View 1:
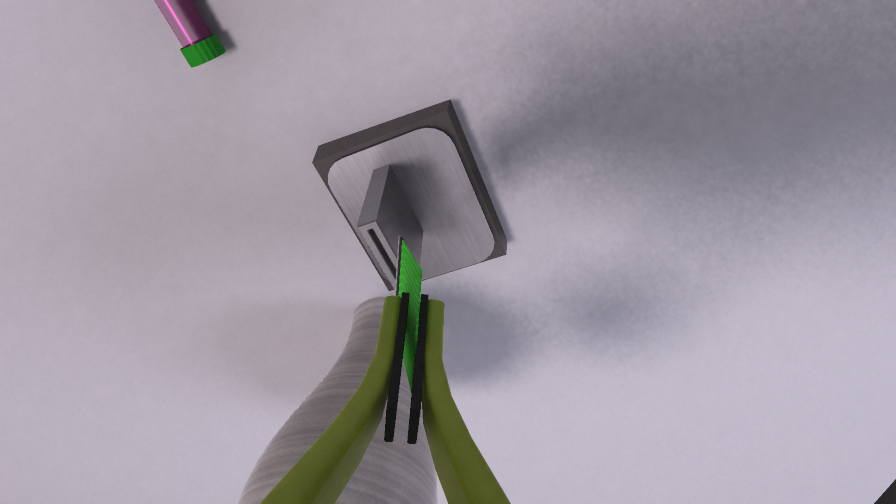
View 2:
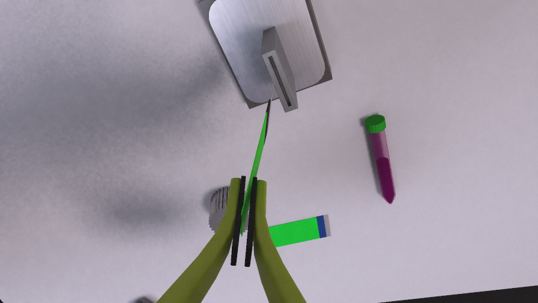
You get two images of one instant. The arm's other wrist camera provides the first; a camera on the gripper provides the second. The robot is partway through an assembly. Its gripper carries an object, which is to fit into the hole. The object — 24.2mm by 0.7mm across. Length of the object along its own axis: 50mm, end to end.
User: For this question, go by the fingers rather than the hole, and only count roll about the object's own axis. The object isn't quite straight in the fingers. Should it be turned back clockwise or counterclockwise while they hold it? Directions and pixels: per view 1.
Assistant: It should be turned back clockwise, 2 degrees.

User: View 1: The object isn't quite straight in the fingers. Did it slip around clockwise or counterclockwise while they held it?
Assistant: It slipped around counterclockwise, 2 degrees.

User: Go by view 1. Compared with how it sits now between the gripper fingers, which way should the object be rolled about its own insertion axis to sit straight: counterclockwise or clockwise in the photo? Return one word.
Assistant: clockwise

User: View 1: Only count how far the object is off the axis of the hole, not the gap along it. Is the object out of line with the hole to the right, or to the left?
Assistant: right

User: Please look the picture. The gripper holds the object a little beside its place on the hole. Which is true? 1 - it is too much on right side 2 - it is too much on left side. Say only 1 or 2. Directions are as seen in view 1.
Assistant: 1

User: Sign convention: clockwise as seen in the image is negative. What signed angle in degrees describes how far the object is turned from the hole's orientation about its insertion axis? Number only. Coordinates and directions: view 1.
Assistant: -28

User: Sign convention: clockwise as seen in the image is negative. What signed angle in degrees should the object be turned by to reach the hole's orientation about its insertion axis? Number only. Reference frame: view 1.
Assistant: 28

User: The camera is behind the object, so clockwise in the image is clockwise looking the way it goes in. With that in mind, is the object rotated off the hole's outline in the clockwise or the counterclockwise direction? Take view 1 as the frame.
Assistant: It's rotated off in the clockwise direction.

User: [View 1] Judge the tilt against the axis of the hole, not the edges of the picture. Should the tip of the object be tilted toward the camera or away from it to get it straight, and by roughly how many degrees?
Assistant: Toward the camera, 27°

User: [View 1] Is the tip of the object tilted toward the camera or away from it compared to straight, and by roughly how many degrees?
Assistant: Away from the camera, 27°

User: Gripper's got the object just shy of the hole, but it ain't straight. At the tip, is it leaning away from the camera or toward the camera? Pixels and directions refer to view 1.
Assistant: Away

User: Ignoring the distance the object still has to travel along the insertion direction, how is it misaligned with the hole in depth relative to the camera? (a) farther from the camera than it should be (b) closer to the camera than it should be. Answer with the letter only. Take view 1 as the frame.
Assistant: b

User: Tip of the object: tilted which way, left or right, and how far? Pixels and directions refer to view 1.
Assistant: 6° to the left

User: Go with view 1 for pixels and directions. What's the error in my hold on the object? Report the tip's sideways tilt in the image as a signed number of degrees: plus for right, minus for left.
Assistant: -6°

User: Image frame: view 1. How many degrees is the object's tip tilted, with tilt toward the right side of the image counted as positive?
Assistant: -6°
